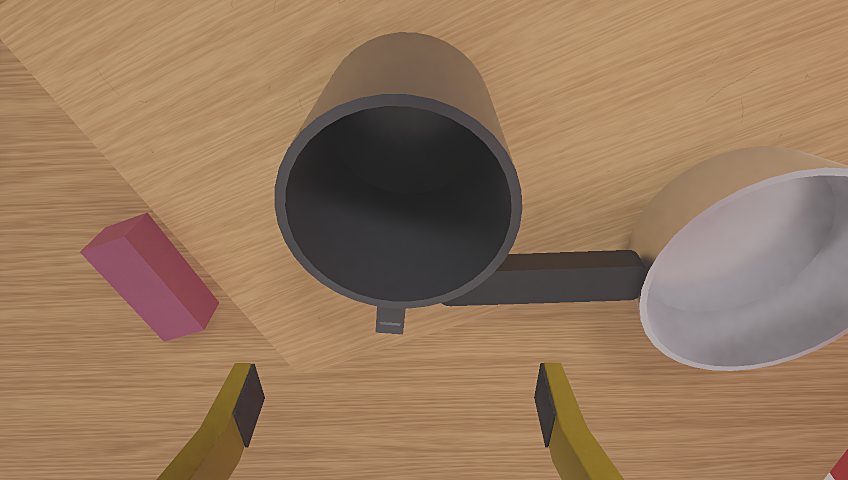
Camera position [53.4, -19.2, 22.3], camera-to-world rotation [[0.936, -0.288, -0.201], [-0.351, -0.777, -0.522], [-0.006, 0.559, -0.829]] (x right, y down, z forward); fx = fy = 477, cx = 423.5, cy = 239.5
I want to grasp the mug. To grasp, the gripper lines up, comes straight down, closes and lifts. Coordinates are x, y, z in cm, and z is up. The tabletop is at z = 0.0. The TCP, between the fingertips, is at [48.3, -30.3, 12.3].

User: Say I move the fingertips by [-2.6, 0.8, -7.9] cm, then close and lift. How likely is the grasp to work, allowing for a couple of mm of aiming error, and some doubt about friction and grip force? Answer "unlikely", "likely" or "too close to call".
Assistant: unlikely

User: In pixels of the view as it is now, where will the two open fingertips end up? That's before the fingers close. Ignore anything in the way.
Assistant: [252, 243] and [443, 242]

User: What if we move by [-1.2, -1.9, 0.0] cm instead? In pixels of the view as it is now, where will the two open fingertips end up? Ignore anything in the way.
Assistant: [259, 422] and [515, 422]

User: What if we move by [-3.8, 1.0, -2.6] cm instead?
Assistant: [177, 332] and [415, 331]

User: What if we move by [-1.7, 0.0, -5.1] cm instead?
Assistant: [261, 291] and [474, 290]
